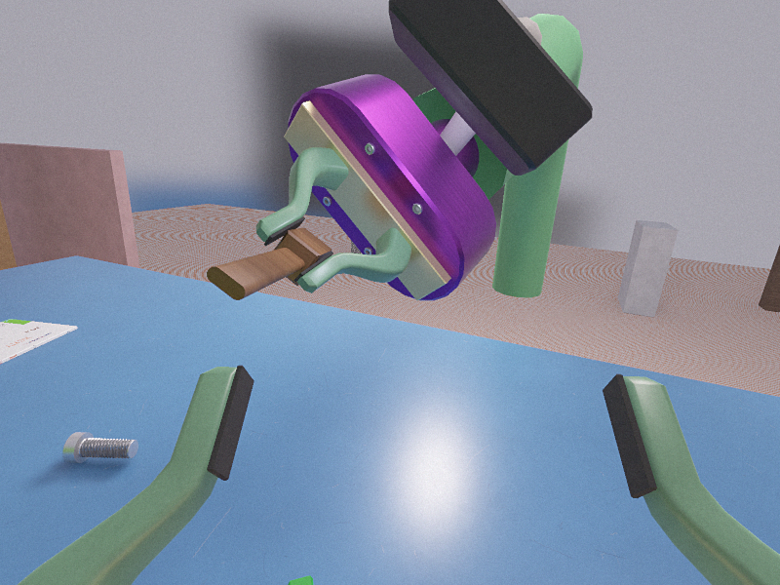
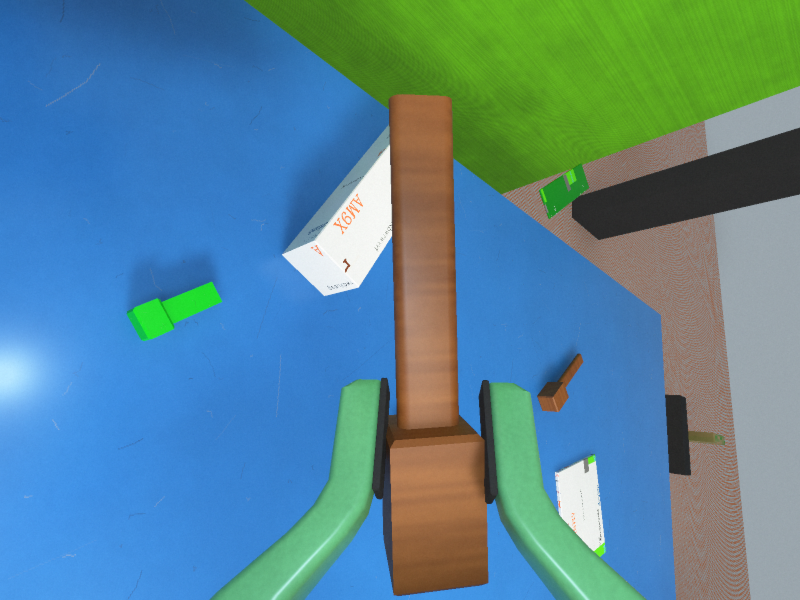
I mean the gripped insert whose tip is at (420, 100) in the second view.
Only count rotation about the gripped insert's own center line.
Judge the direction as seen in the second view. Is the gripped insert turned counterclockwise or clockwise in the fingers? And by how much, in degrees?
12° clockwise

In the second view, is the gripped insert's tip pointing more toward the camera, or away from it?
Away
